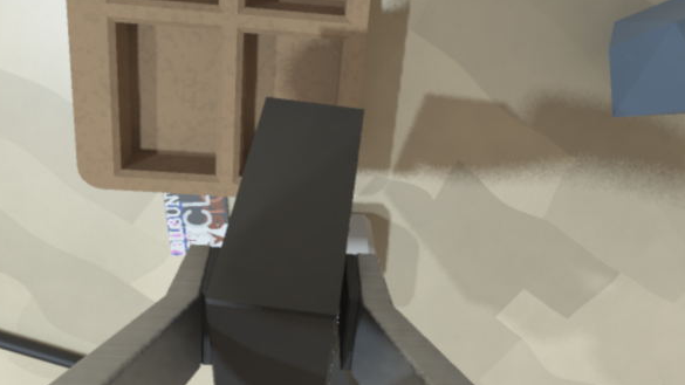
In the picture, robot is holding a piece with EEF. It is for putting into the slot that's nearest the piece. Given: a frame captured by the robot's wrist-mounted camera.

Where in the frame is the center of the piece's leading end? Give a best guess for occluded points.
(311, 164)

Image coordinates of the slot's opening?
(289, 112)

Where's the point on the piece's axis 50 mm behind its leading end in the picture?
(282, 308)

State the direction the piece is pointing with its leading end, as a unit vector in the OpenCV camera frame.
[0.09, -0.69, 0.72]

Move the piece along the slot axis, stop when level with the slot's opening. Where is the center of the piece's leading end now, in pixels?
(311, 111)

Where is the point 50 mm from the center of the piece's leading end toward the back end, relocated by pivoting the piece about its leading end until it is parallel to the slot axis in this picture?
(312, 251)

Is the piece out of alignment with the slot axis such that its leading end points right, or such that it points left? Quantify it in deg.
right, 7°

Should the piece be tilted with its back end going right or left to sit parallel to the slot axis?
right

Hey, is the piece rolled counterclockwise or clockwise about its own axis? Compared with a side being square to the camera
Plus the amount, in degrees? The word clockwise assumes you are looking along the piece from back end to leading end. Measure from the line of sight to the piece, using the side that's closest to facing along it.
counterclockwise, 6°

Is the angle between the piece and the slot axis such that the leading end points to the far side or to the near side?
near side
